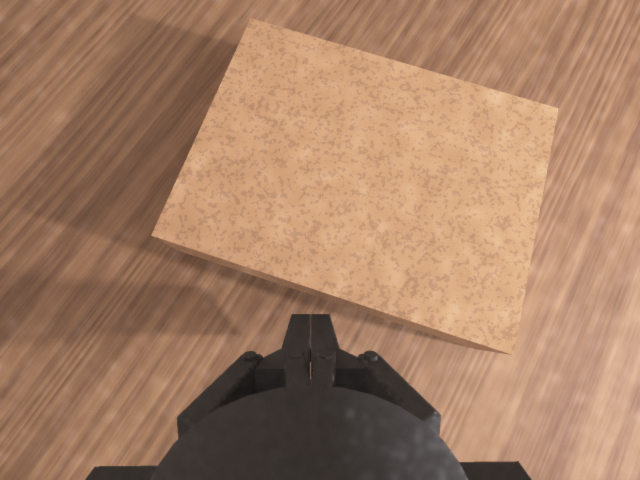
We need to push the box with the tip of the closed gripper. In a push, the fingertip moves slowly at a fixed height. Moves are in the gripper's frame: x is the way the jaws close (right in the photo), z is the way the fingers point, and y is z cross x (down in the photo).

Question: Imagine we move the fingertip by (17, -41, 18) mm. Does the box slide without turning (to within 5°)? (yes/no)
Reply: yes

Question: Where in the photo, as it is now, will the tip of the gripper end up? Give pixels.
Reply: (345, 240)

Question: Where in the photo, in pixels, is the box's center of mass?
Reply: (362, 182)

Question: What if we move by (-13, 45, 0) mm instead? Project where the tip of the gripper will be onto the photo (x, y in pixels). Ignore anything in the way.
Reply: (284, 422)

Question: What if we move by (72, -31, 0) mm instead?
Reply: (470, 271)
